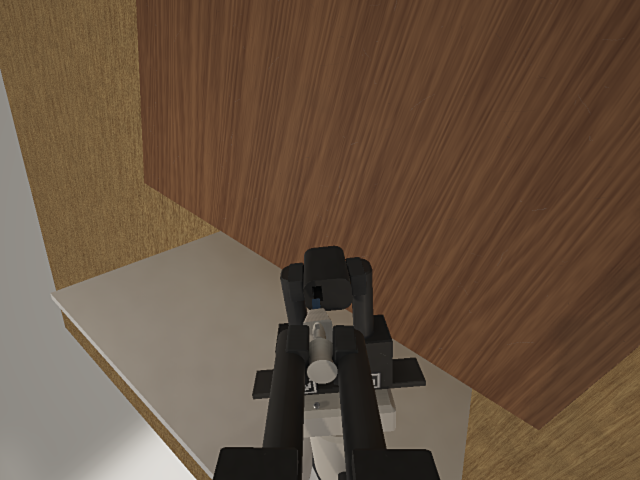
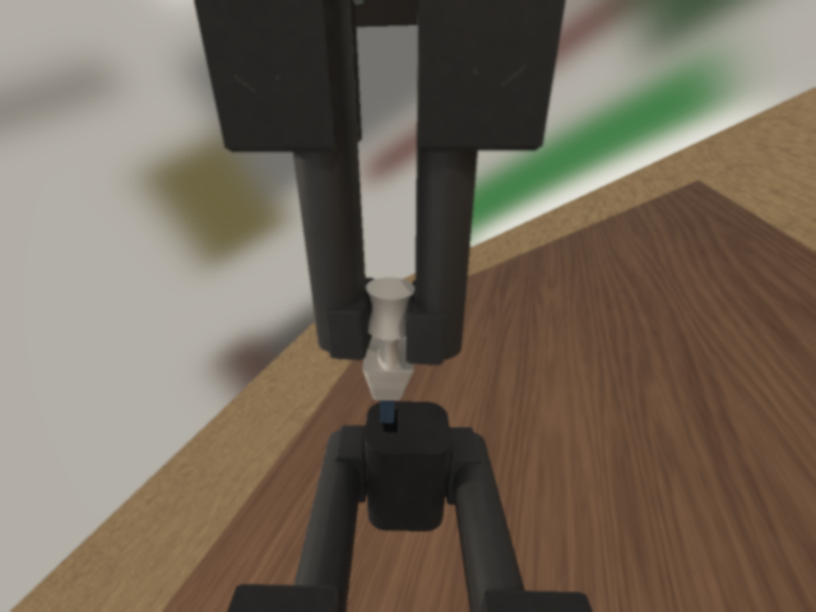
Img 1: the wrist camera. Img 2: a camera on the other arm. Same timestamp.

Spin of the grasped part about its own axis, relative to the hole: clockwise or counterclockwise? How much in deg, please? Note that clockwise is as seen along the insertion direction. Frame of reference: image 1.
2° counterclockwise
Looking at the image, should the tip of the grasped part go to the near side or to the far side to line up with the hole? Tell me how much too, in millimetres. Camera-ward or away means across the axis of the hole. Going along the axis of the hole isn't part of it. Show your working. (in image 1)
Image 1: tip at (316, 305), hole at (317, 293)
Image 2: tip at (386, 412), hole at (390, 419)
Let g be the gap along the axis, d the offset away from image 1's camera, and s the offset to the right in image 1
s ≈ -0.8 mm
In image 1 it looks 6.6 mm out along the axis: 0.61 g + 0.79 d = 6.6
In image 2 it looks 2.5 mm out along the axis: 0.71 g - 0.7 d - 0.06 s = 2.5
Solving: g = 6.6 mm, d = 3.2 mm
Answer: 3.2 mm to the near side
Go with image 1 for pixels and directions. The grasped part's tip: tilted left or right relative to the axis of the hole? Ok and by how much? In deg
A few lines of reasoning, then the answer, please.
Tip at (316, 305)
30 mm back along its center line: (320, 344)
If it were straight, that would be at (318, 345)
The difference has a component of 1.6 px right
At about 2.03 px/mm, that's 1.6 / 2.03 = 0.8 mm
Its rear end leans asin(0.8 / 30) = 2° that way, so its tip points left
Answer: 2° left
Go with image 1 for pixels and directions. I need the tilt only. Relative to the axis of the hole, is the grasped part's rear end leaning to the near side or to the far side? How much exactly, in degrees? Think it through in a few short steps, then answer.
Tip at (316, 305)
30 mm back along its center line: (320, 344)
If it were straight, that would be at (318, 345)
The difference has a component of 0.6 px to the near side
At about 1.48 px/mm, that's 0.6 / 1.48 = 0.4 mm
Its rear end leans asin(0.4 / 30) = 1° that way, so its tip points to the far side
Answer: 1° to the near side
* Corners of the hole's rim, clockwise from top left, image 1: (312, 286), (321, 285), (323, 300), (314, 301)
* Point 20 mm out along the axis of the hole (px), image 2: (390, 374)
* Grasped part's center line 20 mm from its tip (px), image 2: (388, 362)
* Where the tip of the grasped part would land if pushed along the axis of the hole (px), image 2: (386, 426)
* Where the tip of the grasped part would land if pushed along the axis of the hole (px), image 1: (316, 298)
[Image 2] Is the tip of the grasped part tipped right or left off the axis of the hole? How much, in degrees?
2° left
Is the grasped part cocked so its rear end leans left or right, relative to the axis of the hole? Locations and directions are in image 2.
Right
